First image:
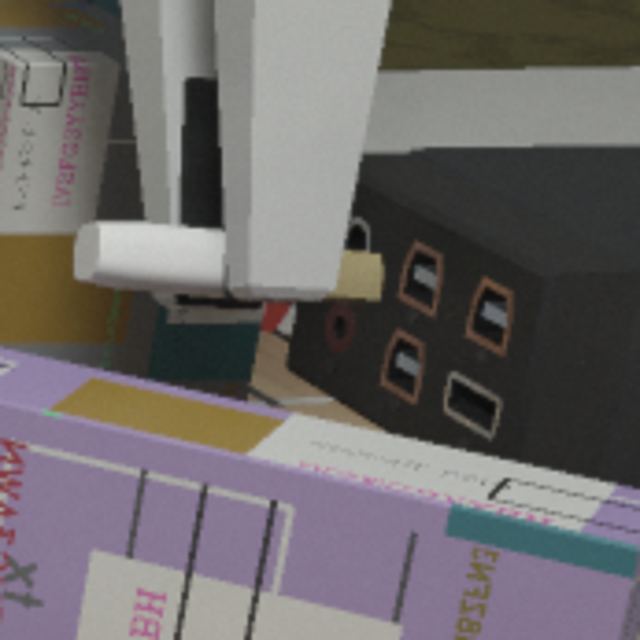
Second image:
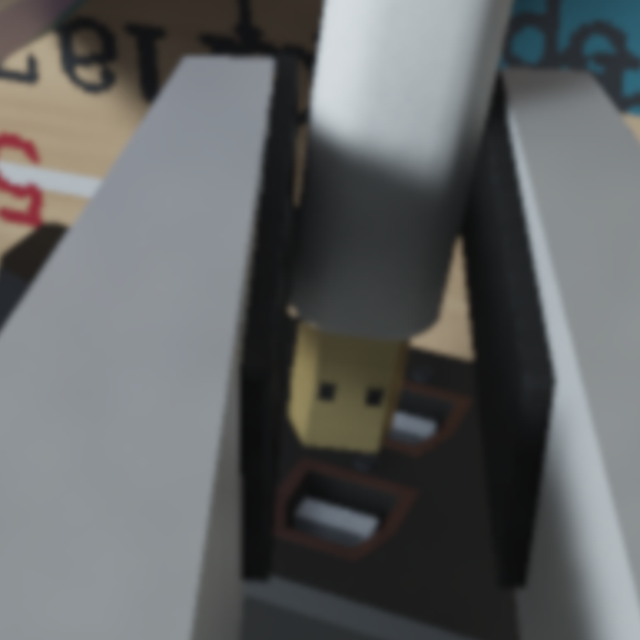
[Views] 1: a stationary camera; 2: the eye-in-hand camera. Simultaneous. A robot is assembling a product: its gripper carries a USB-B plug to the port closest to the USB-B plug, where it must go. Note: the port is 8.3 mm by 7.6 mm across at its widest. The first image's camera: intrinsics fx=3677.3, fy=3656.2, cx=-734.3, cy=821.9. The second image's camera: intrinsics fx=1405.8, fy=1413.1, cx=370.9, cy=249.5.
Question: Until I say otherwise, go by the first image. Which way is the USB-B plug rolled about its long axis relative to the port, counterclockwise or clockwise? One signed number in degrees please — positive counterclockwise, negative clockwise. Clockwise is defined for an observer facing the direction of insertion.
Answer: 22

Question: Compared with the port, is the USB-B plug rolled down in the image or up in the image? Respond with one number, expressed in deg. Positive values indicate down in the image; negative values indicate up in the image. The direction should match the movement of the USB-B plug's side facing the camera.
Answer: -22

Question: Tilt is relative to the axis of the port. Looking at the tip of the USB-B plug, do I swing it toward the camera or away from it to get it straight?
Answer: Away

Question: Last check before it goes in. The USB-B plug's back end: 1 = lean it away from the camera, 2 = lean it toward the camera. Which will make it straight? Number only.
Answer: 2

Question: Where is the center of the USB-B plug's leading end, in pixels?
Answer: (371, 279)

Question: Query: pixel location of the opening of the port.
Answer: (422, 277)

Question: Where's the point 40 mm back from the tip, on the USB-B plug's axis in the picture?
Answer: (132, 255)

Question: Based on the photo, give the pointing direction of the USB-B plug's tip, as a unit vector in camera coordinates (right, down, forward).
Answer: [0.98, 0.06, 0.19]

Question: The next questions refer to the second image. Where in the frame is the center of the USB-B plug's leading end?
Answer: (341, 417)

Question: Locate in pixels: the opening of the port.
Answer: (336, 509)

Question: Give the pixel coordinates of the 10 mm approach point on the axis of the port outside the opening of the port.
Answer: (341, 407)

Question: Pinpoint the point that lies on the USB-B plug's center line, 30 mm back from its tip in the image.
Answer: (403, 80)

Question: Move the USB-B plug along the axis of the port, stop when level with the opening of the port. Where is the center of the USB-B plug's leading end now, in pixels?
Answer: (336, 509)

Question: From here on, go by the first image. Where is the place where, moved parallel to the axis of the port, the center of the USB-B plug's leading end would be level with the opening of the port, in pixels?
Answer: (422, 277)
